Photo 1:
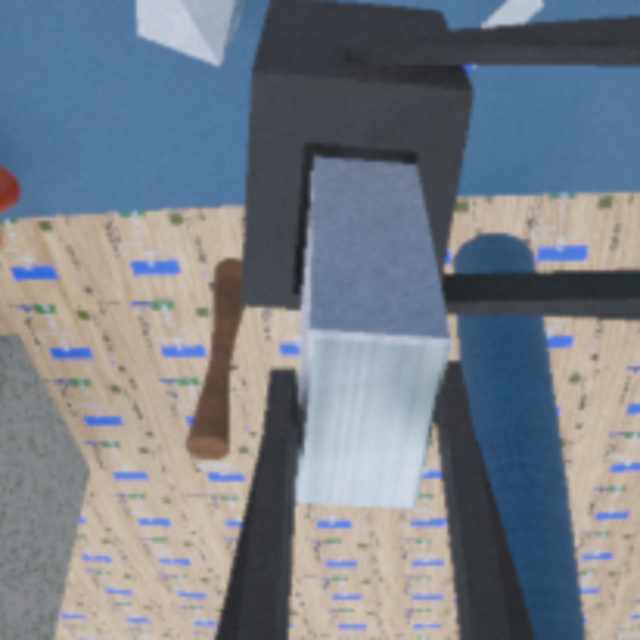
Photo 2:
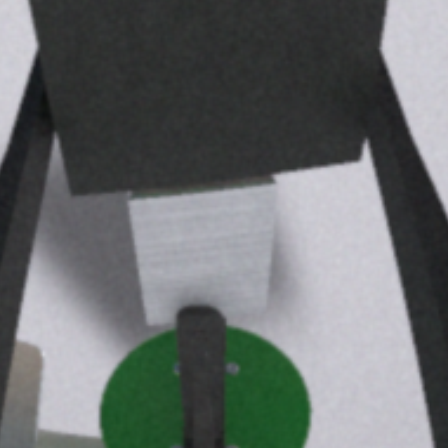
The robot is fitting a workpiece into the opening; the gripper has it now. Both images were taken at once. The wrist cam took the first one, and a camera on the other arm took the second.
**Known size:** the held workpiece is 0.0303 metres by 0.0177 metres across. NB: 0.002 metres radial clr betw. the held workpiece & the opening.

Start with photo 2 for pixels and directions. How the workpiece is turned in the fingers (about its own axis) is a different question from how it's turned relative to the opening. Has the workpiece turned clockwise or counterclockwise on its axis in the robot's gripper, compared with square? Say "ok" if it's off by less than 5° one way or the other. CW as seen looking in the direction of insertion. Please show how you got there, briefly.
Across its leading end, its midline runs from [129, 165] to [266, 150]
Square in the fingers, that would run from [129, 158] to [267, 157]
So it's rolled about 8° clockwise
Final answer: Clockwise

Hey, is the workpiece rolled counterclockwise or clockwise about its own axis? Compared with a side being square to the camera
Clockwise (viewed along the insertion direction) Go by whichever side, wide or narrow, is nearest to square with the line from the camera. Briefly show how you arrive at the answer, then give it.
Across its leading end, its midline runs from [129, 165] to [266, 150]
Square to the camera, that would run from [129, 161] to [267, 155]
So it's rolled about 5° clockwise
Final answer: Clockwise

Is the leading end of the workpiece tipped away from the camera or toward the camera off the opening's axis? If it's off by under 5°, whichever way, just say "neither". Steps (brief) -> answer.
Leading end at [198, 158]
50 mm back along its center line: [202, 286]
If it were straight, that would be at [203, 285]
The difference has a component of 1.5 px toward the camera
At about 3.16 px/mm, that's 1.5 / 3.16 = 0.5 mm
Its back end leans asin(0.5 / 50) = 1° that way, so its leading end points away from the camera
Final answer: neither

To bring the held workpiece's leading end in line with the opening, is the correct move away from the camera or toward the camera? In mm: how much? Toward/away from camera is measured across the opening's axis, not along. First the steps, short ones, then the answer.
Photo 2: leading end at [198, 158], opening at [227, 104]
Photo 1: leading end at [356, 235], opening at [352, 226]
Let g be the gap along the axis, d the offset away from photo 2's camera, and s the offset to the right in photo 2
s ≈ -6.2 mm
In photo 2 it looks 11.5 mm out along the axis: 0.73 g - 0.68 d - 0.02 s = 11.5
In photo 1 it looks 0.7 mm across the axis (right is positive): -1.0 d = 0.7
Solving: g = 14.9 mm, d = -0.7 mm
Final answer: Away, 0.7 mm
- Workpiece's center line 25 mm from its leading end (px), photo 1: [361, 313]
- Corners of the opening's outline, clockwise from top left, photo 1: [304, 142], [418, 152], [396, 302], [292, 294]
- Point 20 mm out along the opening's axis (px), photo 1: [354, 279]
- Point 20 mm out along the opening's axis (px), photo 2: [227, 171]
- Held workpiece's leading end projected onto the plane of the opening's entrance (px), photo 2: [196, 107]
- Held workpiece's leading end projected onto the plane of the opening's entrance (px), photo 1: [355, 198]

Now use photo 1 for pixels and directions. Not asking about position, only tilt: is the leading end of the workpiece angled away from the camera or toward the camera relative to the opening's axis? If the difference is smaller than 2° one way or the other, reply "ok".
ok
